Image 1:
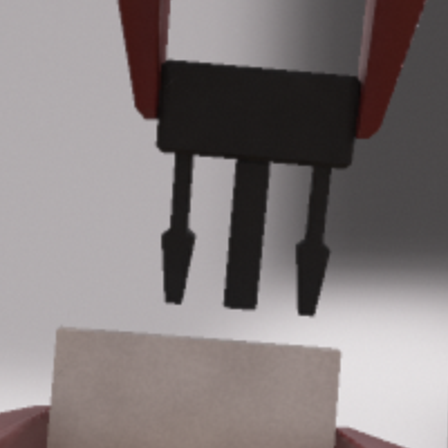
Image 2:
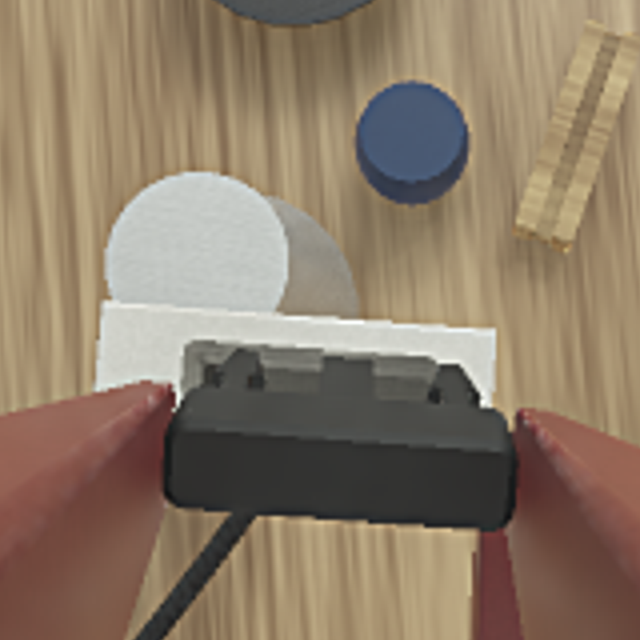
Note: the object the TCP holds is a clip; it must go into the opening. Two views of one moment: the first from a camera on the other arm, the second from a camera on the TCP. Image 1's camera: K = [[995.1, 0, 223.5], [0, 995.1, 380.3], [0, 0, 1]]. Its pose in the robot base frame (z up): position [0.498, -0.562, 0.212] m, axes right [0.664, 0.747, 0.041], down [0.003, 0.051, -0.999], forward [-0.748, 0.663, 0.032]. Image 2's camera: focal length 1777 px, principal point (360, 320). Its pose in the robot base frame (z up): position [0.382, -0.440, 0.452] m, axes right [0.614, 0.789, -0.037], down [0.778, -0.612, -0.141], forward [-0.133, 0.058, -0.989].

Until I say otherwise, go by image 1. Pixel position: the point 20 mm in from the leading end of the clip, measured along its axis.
(249, 201)
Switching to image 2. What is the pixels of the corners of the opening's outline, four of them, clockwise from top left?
(184, 338), (441, 357), (437, 420), (178, 401)
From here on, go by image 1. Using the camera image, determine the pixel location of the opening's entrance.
(212, 342)
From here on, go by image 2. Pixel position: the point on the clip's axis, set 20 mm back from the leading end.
(343, 420)
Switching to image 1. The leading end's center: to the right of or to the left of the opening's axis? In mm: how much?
5 mm right
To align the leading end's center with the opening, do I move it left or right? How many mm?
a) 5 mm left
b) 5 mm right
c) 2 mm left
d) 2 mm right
a
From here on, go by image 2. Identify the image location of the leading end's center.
(346, 382)
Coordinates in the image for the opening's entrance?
(310, 379)
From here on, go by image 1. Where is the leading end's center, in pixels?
(239, 306)
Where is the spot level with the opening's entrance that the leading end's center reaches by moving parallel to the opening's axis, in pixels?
(236, 344)
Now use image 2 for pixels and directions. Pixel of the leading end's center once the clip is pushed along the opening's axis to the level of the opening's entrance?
(347, 388)
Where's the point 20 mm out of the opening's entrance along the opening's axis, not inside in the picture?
(305, 362)
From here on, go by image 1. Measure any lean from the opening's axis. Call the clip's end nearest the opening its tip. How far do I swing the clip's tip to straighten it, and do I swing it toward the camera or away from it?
18°, toward the camera
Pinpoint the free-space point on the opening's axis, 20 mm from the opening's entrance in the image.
(220, 239)
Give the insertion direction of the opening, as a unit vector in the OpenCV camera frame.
[-0.08, 1.00, -0.03]
